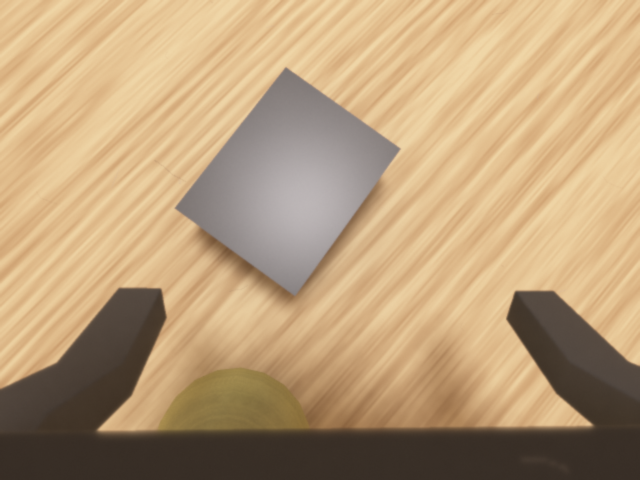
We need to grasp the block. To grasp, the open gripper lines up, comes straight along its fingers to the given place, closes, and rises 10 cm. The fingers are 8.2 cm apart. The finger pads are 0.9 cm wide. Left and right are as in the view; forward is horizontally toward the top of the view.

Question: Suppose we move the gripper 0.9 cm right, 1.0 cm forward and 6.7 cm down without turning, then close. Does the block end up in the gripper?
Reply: No

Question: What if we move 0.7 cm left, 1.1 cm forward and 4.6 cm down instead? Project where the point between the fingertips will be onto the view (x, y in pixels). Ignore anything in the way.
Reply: (308, 266)

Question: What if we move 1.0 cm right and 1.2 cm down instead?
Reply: (374, 302)
